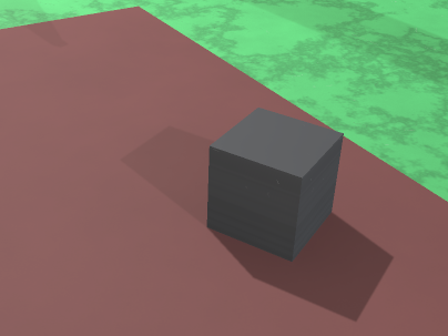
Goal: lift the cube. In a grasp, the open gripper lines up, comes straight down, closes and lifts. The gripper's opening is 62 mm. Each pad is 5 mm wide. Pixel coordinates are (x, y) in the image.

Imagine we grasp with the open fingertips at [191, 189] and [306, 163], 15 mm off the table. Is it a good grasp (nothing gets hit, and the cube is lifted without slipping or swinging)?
No
